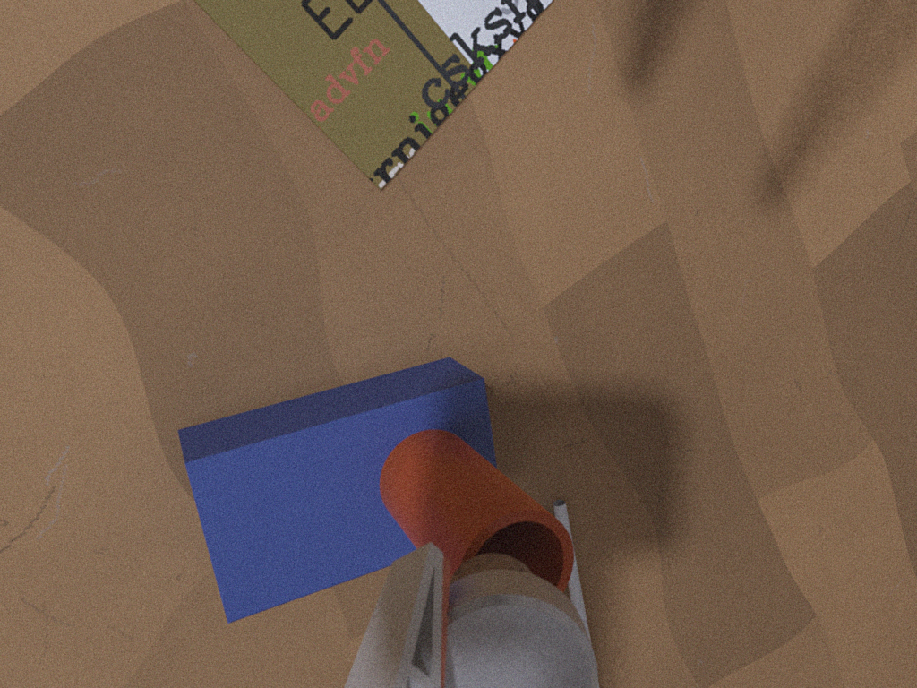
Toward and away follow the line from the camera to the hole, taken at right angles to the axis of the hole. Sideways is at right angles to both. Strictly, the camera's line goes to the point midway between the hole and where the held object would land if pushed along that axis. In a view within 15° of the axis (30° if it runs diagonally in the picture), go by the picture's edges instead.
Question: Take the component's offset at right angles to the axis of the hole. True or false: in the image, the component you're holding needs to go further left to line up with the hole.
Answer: False
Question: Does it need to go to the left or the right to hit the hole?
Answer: right
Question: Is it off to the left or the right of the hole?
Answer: left
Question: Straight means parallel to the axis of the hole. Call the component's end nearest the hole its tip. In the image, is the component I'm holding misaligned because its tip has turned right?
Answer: Yes
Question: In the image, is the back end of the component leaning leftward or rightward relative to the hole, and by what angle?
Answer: Leftward, 14°
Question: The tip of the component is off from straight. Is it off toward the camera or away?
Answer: away
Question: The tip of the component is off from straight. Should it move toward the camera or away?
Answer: toward
